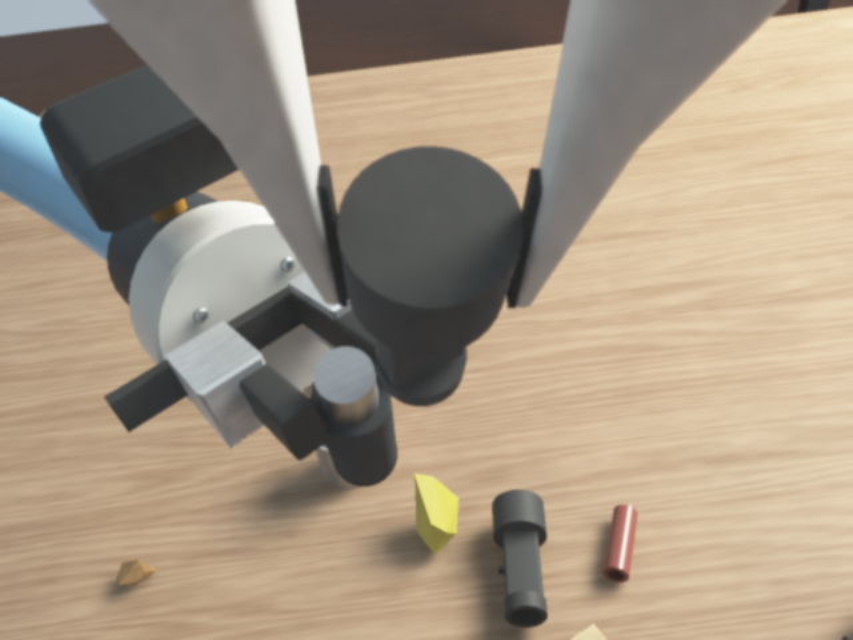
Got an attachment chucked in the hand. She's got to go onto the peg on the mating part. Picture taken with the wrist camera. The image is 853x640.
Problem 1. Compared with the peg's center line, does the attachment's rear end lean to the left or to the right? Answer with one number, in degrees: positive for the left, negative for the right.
-1
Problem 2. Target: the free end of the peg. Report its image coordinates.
(344, 374)
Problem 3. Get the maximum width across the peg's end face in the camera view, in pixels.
62
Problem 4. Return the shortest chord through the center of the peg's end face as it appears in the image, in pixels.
56
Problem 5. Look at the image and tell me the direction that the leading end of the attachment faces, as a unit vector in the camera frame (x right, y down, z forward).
[-0.03, 0.39, 0.92]
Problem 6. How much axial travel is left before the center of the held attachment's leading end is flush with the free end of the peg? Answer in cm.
0.72 cm
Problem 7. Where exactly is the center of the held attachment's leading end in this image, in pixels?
(420, 364)
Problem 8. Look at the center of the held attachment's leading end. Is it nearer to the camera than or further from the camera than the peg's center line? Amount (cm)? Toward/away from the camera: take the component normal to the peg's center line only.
0.31 cm nearer
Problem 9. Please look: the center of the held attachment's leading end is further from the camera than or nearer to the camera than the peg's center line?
nearer
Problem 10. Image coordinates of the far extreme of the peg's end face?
(341, 347)
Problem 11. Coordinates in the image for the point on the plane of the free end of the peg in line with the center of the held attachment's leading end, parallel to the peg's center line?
(420, 375)
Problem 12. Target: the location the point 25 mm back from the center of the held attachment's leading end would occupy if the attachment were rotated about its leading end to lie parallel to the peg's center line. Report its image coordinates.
(420, 321)
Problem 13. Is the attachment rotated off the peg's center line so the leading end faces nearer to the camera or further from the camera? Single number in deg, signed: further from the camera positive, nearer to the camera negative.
+3
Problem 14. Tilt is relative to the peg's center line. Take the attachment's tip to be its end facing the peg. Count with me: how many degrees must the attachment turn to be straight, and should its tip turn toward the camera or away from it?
3 degrees, toward the camera.
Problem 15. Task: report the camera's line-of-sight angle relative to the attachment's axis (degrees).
20
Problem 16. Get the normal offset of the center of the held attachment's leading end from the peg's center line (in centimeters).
2.01
